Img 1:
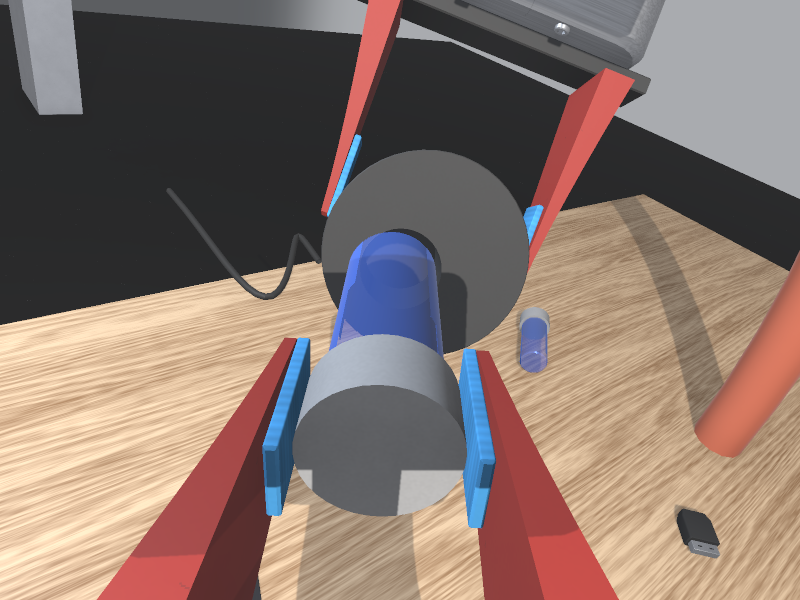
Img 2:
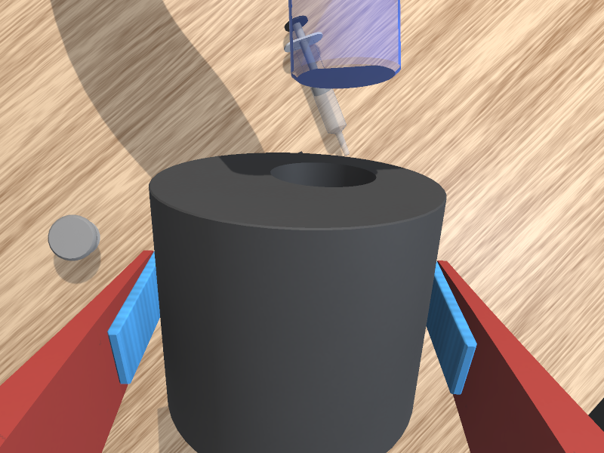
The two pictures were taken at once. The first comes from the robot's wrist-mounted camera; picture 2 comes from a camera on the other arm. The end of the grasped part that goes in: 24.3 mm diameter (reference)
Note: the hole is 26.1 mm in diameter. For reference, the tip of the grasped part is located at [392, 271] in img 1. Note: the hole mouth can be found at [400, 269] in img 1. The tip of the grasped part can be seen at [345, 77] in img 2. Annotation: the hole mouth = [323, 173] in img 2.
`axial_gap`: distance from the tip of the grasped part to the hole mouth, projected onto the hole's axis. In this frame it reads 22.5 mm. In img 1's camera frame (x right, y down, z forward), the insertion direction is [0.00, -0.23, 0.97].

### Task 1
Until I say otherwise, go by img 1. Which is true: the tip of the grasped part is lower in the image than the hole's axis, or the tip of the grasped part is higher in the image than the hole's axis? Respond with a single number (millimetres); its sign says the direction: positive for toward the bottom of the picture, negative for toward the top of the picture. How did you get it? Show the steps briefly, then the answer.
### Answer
Tip at [392, 271], hole at [400, 269]
Gap along the axis ≈ 22.5 mm
Pushed straight in, it lands at [392, 258]
Its miss has a component of 10.8 px toward the top of the picture
Scale that way ≈ 3.1 px/mm
Offset = 10.8 / 3.1 = 3.5 mm
Final answer: -3.5
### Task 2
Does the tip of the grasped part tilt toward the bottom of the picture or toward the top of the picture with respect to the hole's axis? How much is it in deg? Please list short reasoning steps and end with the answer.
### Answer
Tip at [392, 271]
50 mm back along its center line: [384, 378]
If it were straight, that would be at [389, 318]
The difference has a component of 62.6 px toward the bottom of the picture
At about 4.84 px/mm, that's 62.6 / 4.84 = 12.9 mm
Its tail end leans asin(12.9 / 50) = 15° that way, so its tip points toward the top of the picture
Final answer: Up, 15 degrees
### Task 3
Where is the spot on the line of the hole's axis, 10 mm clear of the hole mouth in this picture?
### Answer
[401, 275]
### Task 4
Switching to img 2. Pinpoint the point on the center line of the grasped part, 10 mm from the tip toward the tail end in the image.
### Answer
[344, 31]
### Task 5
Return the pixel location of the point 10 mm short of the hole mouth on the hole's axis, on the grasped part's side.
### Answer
[325, 132]
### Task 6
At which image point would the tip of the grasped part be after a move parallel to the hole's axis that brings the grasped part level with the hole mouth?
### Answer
[338, 176]
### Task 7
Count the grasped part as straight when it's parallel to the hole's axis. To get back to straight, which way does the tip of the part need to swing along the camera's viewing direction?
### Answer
Away from the camera
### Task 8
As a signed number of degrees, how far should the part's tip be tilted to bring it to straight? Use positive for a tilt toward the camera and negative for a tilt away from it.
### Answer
-14°
